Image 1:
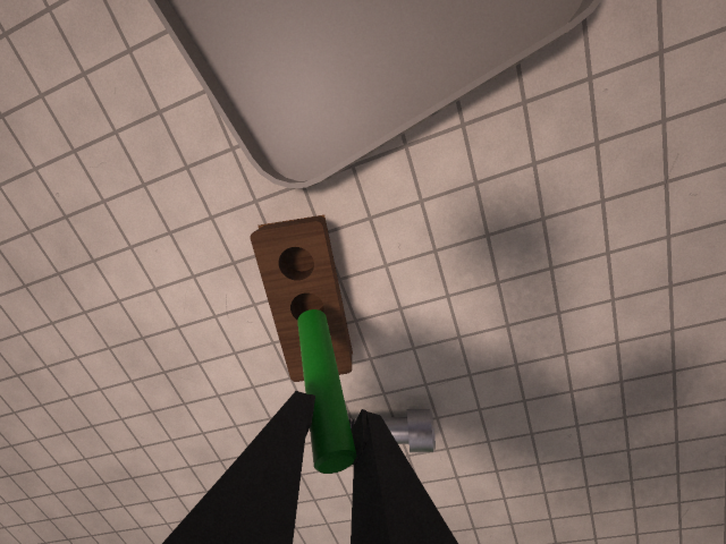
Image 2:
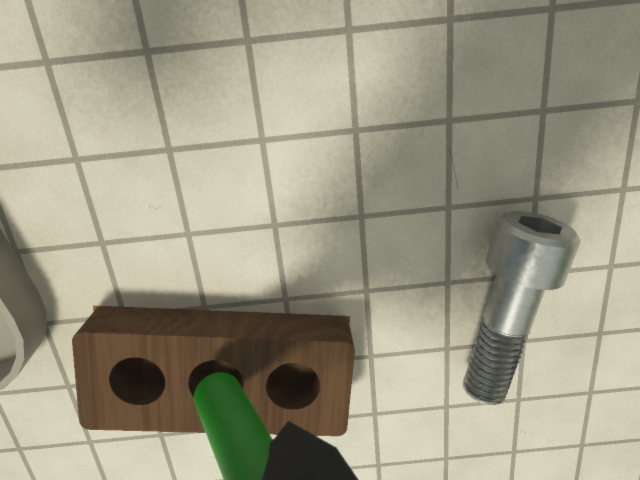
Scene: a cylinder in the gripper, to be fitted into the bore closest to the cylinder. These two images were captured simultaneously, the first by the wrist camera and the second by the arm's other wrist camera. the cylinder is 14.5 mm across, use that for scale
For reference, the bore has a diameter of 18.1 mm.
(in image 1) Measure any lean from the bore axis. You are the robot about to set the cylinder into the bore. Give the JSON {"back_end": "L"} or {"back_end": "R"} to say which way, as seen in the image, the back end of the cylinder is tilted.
{"back_end": "R"}
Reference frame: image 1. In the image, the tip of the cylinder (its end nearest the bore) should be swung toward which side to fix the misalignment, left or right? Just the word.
right
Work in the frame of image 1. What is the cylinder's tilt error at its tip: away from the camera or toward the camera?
The tip is off by 14° toward the camera.
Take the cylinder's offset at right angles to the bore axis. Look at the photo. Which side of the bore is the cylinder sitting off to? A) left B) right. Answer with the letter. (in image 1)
B
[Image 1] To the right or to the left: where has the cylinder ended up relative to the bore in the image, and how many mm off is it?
To the right, 3.6 mm
